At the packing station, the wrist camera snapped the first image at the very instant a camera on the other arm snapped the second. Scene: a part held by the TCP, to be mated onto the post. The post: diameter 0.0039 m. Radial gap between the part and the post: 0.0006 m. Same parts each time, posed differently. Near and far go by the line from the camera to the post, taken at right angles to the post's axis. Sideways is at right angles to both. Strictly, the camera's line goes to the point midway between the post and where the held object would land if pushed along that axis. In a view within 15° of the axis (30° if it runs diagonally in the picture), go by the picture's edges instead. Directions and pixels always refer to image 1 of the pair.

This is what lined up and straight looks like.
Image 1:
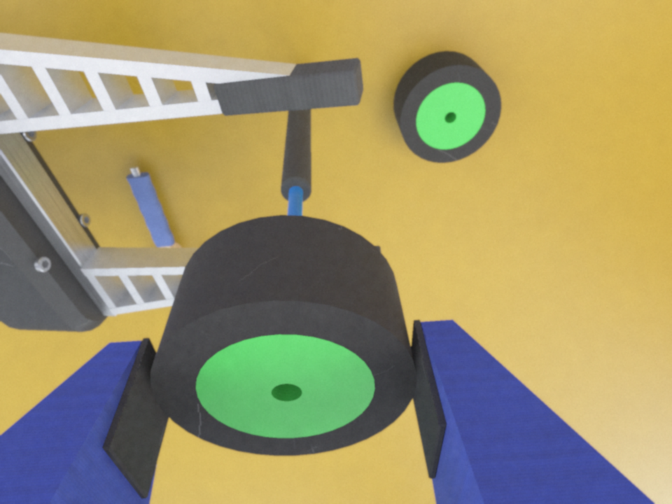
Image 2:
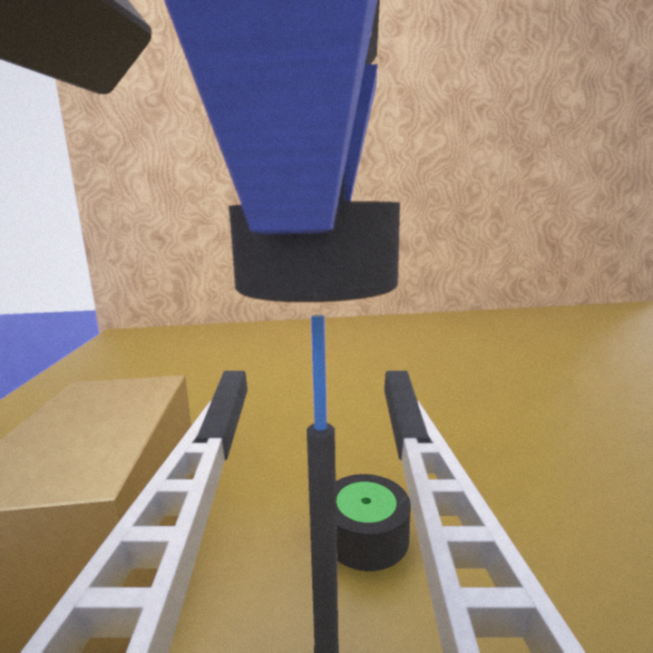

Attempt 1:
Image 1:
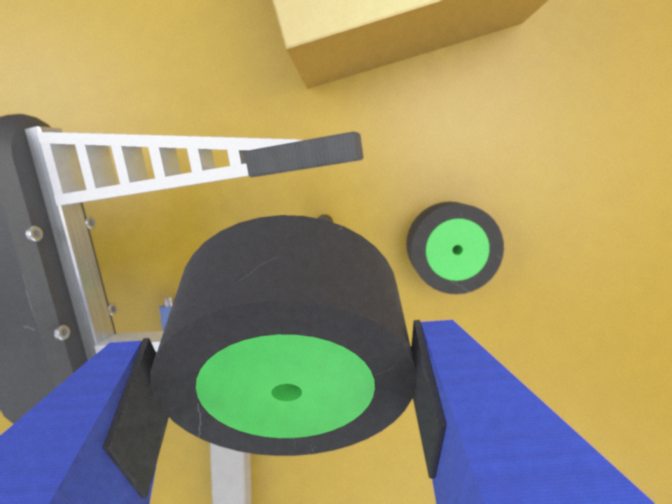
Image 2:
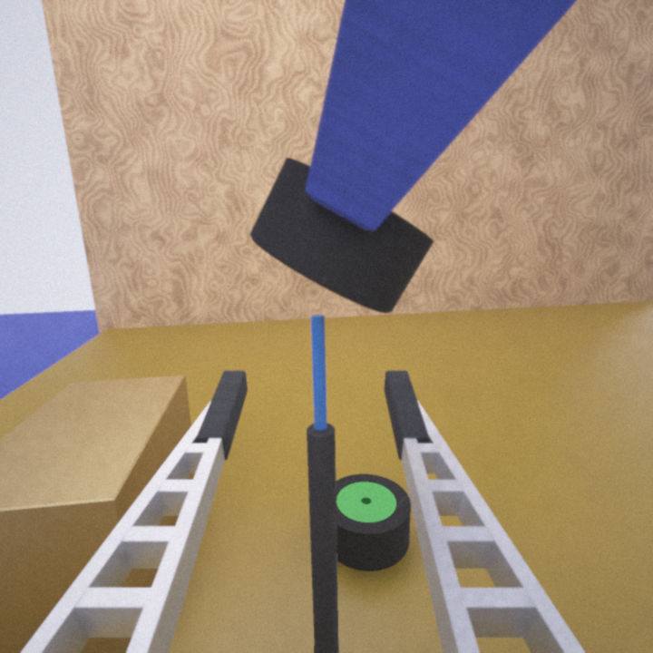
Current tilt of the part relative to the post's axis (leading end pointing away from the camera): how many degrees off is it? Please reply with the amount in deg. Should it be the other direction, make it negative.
-24.4
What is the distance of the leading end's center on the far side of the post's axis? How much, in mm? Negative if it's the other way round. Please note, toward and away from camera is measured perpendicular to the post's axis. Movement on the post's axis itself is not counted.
0.1
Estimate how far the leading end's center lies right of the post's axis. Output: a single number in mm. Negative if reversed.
2.1
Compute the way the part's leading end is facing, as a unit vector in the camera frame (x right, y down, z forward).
[-0.05, -0.63, 0.77]
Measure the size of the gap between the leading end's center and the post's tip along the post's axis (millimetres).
11.5 mm

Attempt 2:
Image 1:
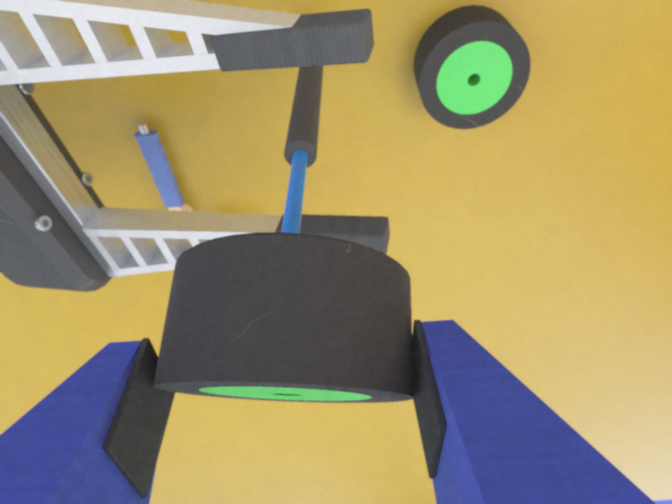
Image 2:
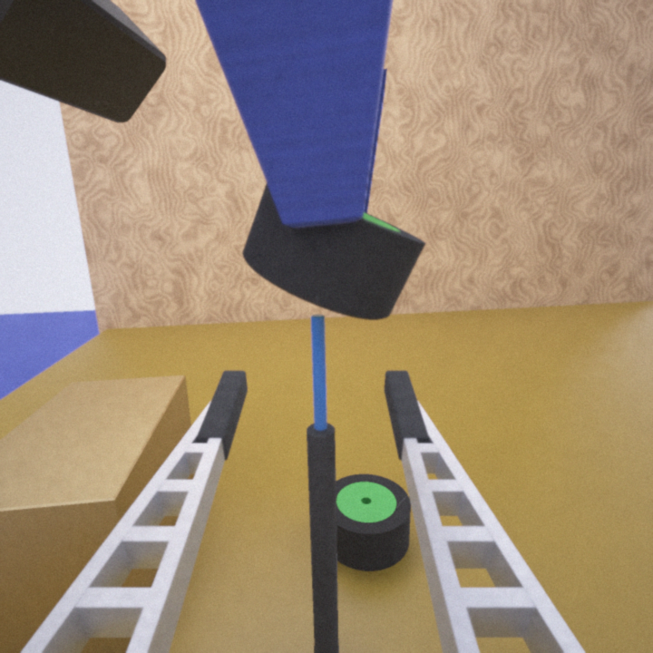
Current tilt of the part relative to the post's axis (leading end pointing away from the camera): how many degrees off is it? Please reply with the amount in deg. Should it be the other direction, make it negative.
-24.3
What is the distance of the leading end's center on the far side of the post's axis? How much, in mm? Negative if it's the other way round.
-0.4
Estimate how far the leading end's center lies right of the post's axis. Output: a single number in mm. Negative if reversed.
2.0
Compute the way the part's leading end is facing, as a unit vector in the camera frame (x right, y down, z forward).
[0.04, -0.93, 0.37]
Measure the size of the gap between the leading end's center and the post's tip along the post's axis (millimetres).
8.9 mm

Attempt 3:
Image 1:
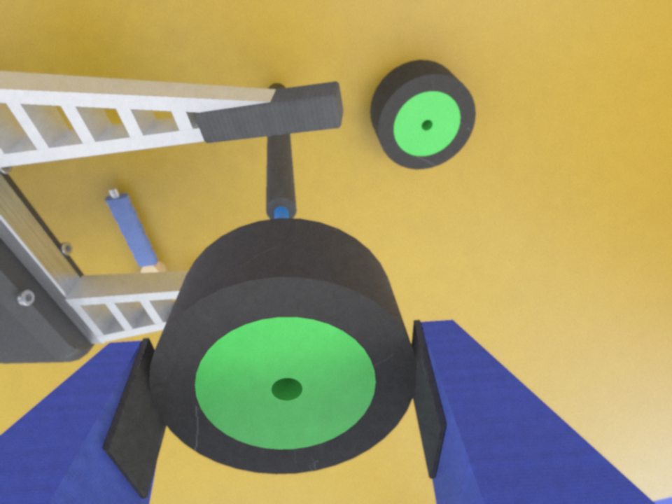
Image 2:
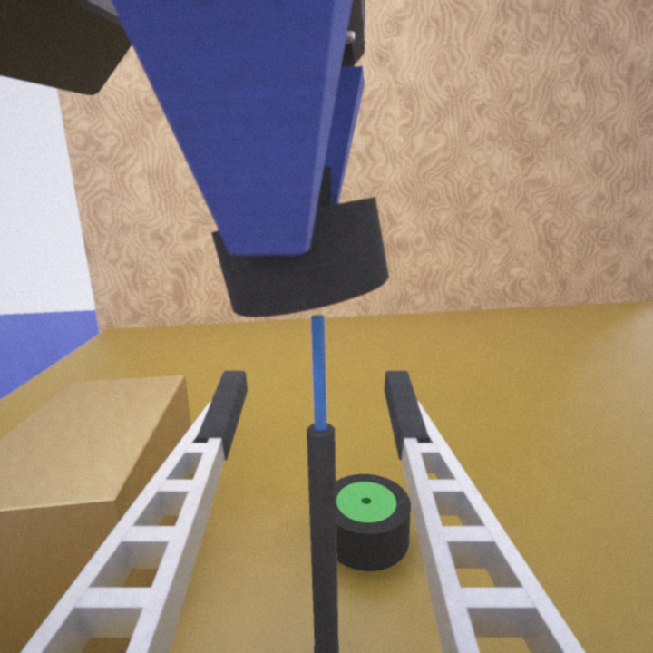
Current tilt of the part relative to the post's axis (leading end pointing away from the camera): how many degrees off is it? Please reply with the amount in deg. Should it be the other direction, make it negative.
10.4
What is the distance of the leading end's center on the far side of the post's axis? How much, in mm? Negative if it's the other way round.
-1.9
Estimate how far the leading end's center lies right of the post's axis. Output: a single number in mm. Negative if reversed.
0.9
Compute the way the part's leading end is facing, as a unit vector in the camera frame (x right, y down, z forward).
[-0.08, -0.47, 0.88]
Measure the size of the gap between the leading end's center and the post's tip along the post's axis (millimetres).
6.0 mm

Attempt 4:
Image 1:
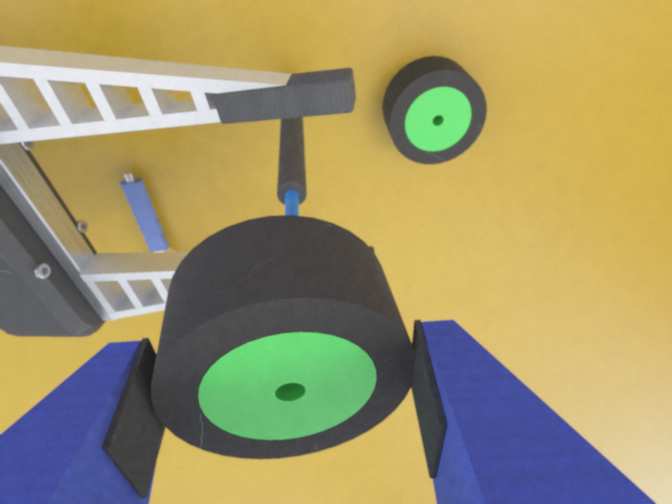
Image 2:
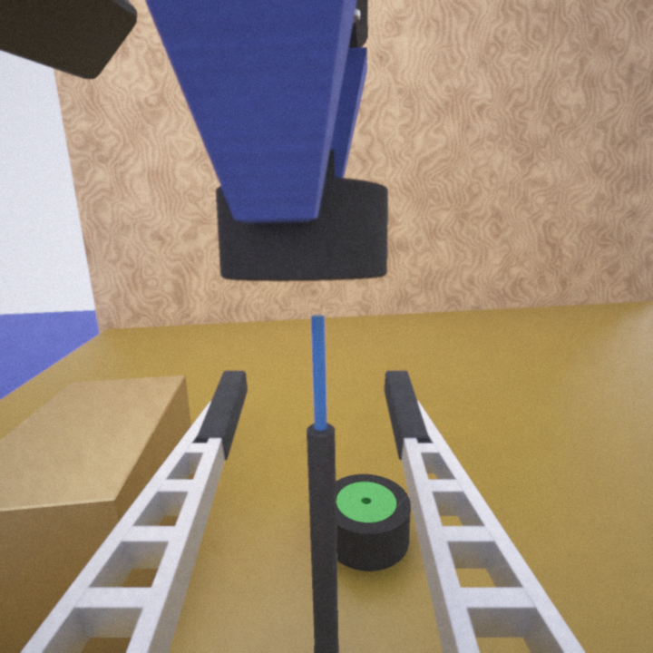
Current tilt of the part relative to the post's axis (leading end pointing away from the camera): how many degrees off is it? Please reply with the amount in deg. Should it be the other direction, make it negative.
0.8
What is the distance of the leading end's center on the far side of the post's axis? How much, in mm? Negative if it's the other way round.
-2.8
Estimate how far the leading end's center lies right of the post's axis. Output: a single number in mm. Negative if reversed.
-2.3
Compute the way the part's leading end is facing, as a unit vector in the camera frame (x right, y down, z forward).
[-0.17, -0.62, 0.77]
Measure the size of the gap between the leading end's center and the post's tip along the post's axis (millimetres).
11.2 mm
